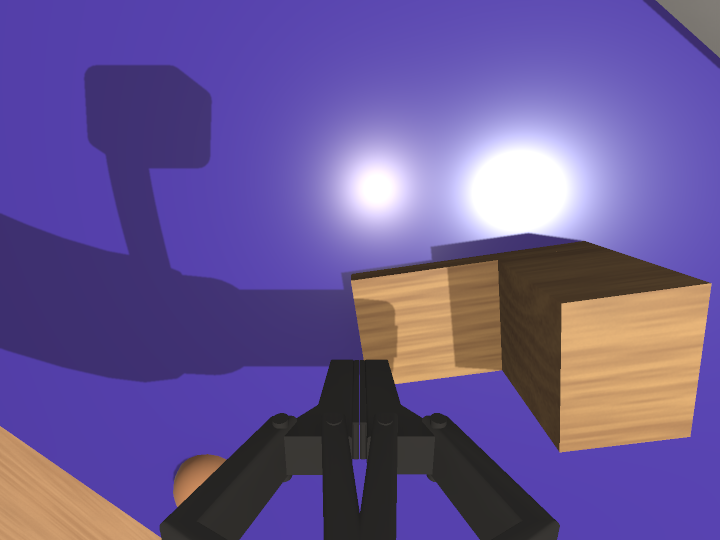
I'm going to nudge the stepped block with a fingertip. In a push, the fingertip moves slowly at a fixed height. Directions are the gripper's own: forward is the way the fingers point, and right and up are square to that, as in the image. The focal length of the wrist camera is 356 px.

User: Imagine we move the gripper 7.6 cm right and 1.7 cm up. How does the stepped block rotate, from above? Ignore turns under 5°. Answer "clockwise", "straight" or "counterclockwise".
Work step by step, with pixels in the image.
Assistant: The push goes from [359, 374] to [560, 334].
In the image, it goes mostly right.
The center of mass is at [540, 329]. Projected to the push's height, it's at [546, 335].
The push's line passes through the center of mass.
Pushing right, through the center of mass, slides it with almost no turn.
Answer: straight
